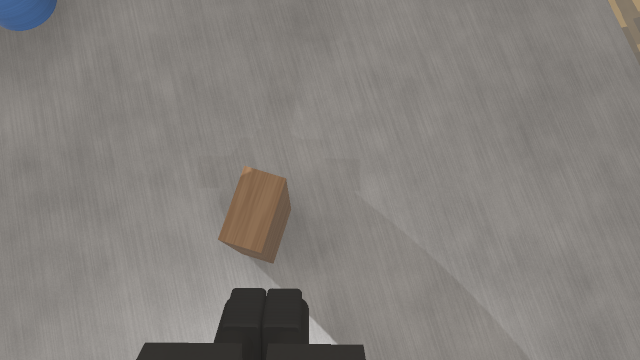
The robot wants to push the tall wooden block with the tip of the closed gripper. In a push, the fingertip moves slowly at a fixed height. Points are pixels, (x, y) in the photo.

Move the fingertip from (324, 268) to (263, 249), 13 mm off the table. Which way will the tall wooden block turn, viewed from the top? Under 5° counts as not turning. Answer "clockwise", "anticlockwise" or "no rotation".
clockwise
